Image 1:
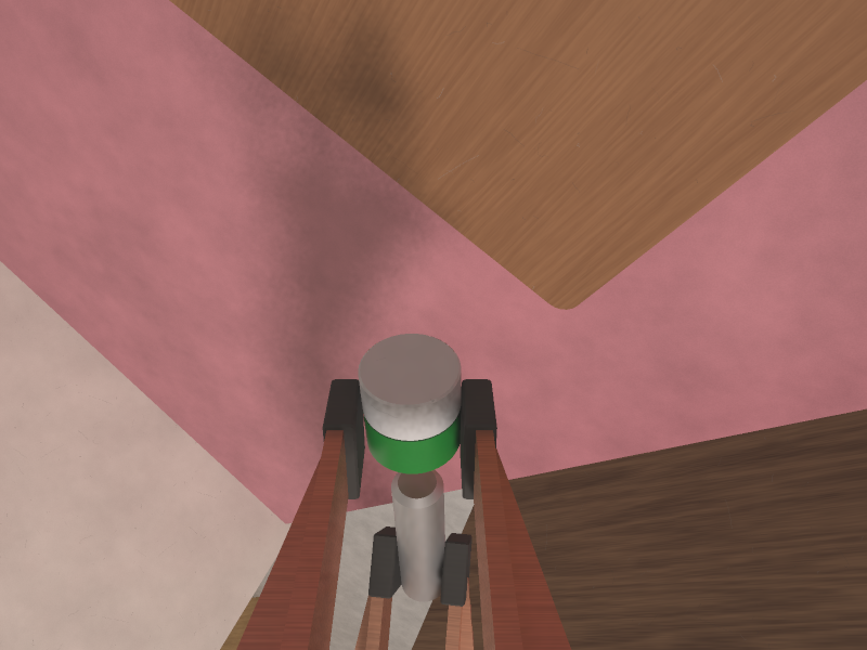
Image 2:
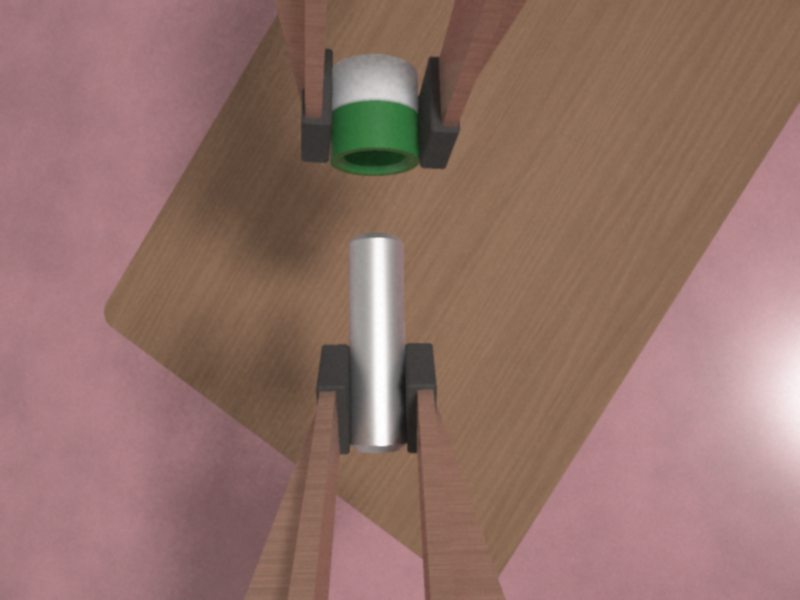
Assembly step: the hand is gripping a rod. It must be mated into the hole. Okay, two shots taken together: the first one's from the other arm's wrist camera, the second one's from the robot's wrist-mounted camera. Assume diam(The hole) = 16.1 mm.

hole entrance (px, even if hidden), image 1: [414, 435]
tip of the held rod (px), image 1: [417, 482]
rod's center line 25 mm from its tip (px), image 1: [420, 533]
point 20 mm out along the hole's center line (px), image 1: [417, 483]
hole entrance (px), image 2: [374, 162]
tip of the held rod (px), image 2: [375, 236]
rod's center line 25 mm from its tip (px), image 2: [377, 334]
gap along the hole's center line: 19.5 mm
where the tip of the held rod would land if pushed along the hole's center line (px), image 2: [374, 162]
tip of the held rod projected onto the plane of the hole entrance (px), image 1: [414, 435]
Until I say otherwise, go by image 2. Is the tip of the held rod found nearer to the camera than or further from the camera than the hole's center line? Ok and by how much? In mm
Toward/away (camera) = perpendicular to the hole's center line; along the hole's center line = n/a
0.0 mm
